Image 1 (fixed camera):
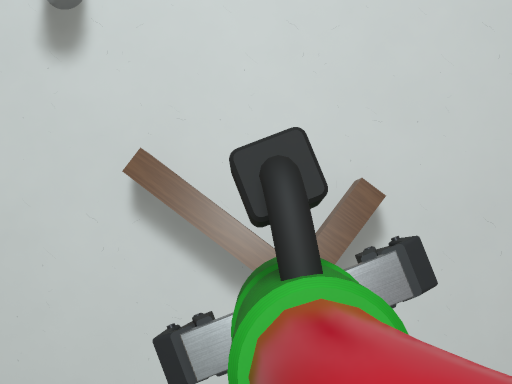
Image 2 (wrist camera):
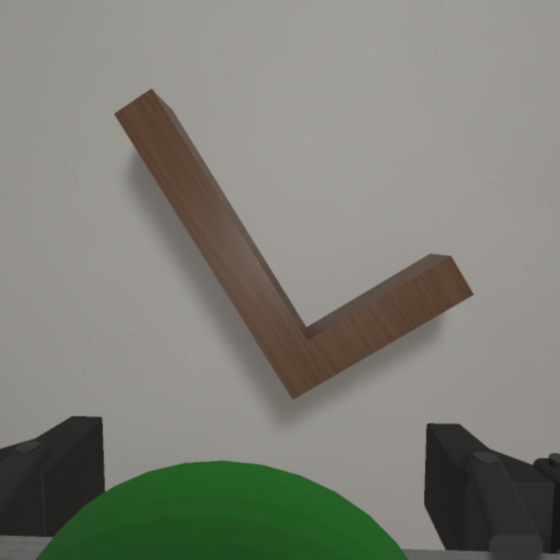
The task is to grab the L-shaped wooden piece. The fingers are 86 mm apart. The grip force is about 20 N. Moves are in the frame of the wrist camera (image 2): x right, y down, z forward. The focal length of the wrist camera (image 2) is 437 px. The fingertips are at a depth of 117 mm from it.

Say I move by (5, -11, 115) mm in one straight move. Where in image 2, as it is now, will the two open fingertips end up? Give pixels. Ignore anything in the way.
(200, 350) and (362, 352)

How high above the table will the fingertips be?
18 mm

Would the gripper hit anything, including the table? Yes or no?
Yes

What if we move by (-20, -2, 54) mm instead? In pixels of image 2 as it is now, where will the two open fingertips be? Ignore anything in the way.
(107, 396) and (326, 399)

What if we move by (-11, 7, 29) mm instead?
(107, 443) and (362, 449)

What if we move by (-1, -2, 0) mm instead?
(101, 449) and (422, 456)

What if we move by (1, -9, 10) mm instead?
(121, 412) and (416, 418)

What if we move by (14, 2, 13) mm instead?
(166, 446) and (456, 453)

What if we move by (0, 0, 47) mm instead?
(153, 407) and (382, 411)

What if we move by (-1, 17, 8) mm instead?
(112, 503) and (412, 512)
